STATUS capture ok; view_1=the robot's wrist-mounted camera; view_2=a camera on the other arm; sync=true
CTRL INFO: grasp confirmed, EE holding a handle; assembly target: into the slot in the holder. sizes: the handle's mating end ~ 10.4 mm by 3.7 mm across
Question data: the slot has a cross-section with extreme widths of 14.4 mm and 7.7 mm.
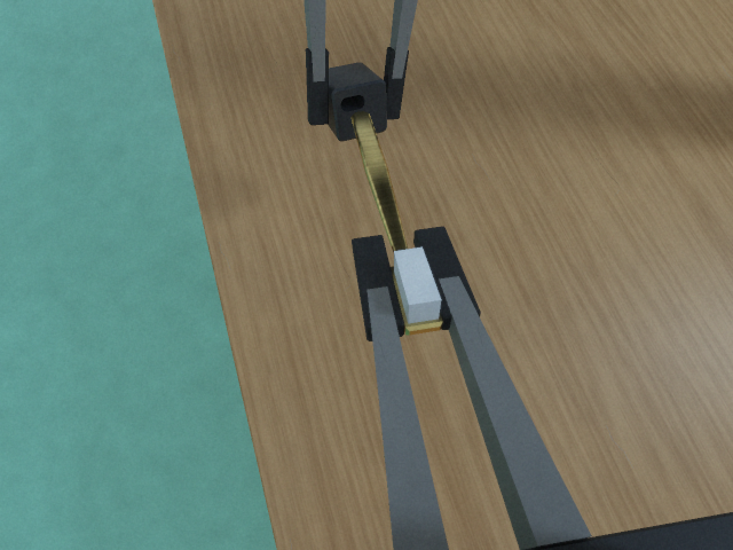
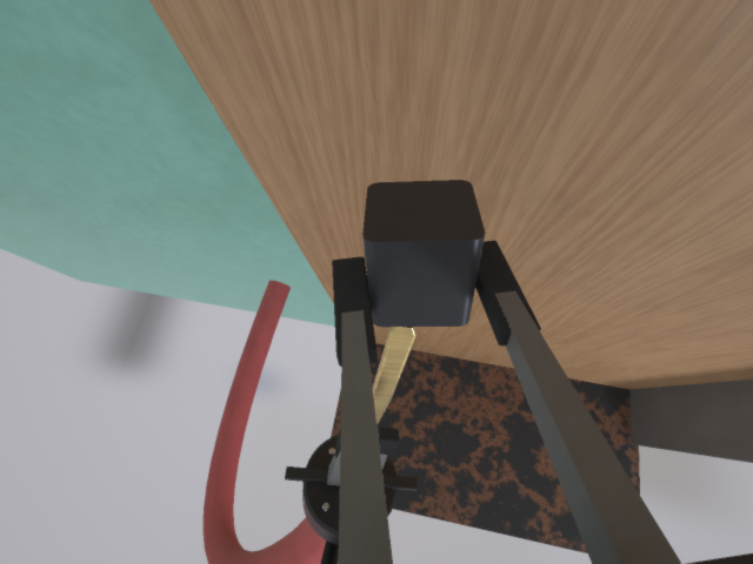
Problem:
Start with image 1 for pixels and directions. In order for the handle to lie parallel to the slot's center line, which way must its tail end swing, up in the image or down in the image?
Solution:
up
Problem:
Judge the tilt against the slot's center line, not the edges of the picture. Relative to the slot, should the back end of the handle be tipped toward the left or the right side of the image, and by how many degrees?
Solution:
Toward the right side, 11.5 degrees
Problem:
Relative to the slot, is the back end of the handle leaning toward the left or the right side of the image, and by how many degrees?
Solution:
Toward the left side, 11.5 degrees
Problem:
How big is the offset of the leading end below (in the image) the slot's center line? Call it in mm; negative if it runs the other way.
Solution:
1.6
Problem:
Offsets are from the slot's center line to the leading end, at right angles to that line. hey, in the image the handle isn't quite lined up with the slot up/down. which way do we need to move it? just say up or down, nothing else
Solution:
up
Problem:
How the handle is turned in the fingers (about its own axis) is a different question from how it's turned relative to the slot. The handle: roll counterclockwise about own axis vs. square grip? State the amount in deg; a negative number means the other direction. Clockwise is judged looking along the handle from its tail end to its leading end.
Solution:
0.0
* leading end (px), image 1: x=359, y=113
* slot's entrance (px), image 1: x=352, y=103
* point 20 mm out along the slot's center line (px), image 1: x=364, y=116
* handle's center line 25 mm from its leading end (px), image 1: x=366, y=135
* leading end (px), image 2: x=405, y=324
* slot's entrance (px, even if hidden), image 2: x=405, y=308
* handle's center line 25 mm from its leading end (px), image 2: x=393, y=360
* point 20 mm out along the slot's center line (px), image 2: x=405, y=342
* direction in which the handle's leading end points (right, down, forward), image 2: [0.14, -0.67, -0.73]
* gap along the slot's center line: 11.2 mm
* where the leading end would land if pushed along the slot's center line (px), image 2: x=405, y=304
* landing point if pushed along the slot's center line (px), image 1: x=353, y=106
